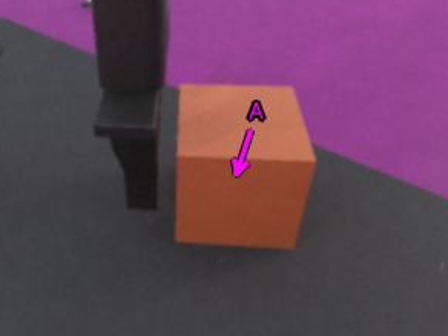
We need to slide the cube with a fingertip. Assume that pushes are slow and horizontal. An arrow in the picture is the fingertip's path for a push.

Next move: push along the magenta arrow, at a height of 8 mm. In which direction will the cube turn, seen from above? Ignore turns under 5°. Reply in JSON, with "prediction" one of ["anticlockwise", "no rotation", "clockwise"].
{"prediction": "no rotation"}

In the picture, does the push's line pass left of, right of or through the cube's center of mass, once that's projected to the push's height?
Through it

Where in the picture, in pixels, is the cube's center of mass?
(234, 163)

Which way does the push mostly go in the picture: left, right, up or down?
down
